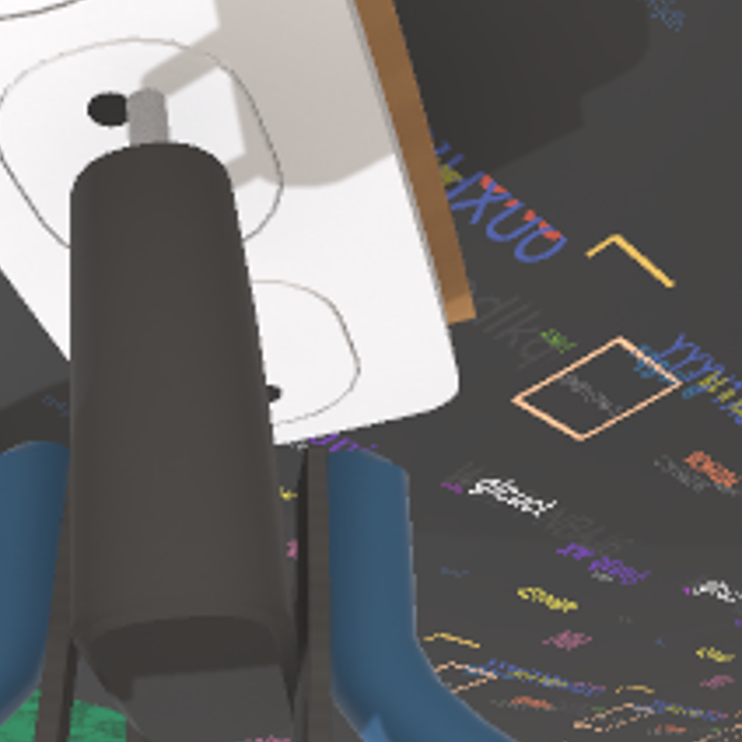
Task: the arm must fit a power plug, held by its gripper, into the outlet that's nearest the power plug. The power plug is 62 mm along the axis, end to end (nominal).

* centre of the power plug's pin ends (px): [161, 160]
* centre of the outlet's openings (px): [140, 165]
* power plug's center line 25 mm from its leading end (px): [176, 334]
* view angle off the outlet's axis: 46 degrees
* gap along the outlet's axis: 0.0015 m
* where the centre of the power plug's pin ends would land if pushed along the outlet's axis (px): [161, 151]
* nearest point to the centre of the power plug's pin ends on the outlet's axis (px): [140, 174]
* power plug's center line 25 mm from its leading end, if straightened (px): [162, 337]

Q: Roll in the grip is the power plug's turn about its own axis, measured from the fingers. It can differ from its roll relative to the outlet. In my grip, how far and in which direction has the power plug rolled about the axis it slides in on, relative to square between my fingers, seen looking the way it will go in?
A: 10° counterclockwise

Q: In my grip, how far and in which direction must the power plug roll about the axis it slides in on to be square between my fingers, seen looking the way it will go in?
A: 10° clockwise

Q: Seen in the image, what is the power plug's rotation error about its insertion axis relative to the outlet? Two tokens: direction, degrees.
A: clockwise 10

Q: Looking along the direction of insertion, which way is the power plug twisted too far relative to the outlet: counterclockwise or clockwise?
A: clockwise

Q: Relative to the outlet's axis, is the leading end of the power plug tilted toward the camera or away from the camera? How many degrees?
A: away, 1 degree

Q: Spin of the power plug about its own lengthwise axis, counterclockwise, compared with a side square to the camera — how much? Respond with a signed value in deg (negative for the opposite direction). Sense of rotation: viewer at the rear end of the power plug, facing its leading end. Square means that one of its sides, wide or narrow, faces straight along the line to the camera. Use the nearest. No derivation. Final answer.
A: 7

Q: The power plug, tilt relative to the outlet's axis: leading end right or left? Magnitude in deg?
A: left, 3 degrees

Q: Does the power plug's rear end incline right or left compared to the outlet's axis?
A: right

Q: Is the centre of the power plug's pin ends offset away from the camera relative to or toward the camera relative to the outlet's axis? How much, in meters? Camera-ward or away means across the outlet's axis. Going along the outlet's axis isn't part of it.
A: toward, 0.0022 m

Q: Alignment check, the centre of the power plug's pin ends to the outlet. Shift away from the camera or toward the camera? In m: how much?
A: away, 0.0022 m
